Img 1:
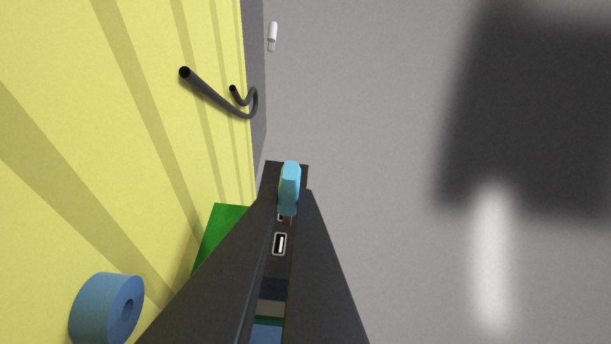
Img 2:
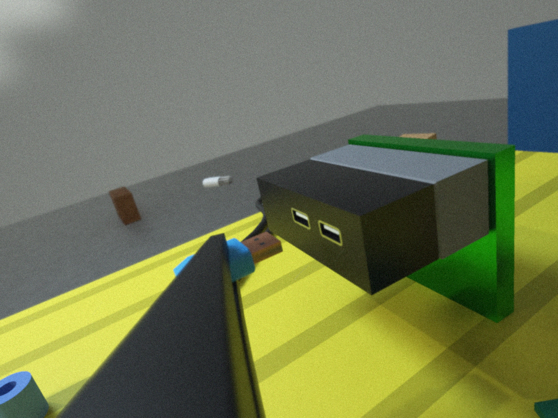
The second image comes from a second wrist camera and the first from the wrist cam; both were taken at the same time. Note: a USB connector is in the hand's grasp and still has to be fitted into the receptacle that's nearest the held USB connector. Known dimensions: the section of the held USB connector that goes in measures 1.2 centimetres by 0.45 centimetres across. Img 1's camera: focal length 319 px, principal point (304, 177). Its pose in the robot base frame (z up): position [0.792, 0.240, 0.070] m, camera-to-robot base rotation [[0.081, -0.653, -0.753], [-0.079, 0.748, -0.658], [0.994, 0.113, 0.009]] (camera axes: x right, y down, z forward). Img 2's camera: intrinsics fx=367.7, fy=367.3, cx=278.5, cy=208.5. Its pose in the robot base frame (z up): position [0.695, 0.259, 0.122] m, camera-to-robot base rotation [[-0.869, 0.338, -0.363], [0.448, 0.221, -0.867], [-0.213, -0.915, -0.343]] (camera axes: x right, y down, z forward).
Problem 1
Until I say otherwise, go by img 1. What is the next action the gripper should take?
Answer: Move the USB connector 3.5 mm left and 4.9 mm closer to the camera. Then push it straight in.
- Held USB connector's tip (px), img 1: (287, 216)
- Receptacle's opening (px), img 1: (279, 243)
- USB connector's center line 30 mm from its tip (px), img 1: (290, 179)
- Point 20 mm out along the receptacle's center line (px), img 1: (280, 224)
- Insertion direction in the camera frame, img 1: [-0.08, 0.65, 0.75]
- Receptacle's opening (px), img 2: (329, 232)
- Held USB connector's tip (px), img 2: (274, 241)
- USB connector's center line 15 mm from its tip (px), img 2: (237, 257)
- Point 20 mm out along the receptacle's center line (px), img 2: (283, 252)
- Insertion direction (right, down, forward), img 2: [0.87, -0.34, 0.36]
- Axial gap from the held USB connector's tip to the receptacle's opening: 20.3 mm
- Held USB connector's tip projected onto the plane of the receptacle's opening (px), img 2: (321, 221)
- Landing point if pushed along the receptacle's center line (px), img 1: (286, 236)

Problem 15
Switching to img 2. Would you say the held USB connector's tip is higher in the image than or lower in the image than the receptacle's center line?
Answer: Higher

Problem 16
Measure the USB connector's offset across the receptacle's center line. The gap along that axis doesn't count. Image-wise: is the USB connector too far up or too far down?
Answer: Too far up
